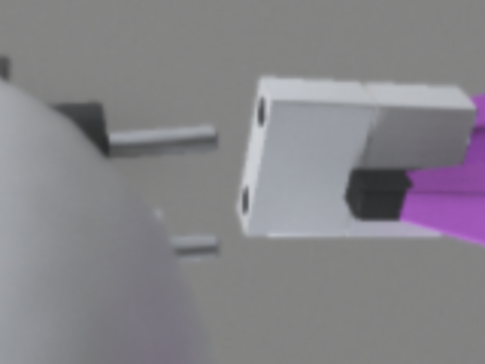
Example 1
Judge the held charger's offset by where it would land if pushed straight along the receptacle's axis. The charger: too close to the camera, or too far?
Too close
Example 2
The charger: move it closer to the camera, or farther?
Farther
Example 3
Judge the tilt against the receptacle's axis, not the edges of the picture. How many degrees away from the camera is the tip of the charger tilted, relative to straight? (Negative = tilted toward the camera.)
-2.9°
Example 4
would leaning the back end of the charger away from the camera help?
no
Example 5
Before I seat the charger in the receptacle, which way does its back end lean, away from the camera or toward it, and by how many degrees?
Away from the camera, by 2.9 degrees.
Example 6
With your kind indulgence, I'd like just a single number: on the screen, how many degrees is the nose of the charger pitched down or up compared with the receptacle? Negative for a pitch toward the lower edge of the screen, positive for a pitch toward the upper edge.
+6.6°
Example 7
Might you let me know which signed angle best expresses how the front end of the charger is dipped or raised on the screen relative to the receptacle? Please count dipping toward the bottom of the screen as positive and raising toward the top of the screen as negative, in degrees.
-6.6°
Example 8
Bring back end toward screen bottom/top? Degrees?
Toward screen top, 6.6°
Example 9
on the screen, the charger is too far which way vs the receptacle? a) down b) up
a
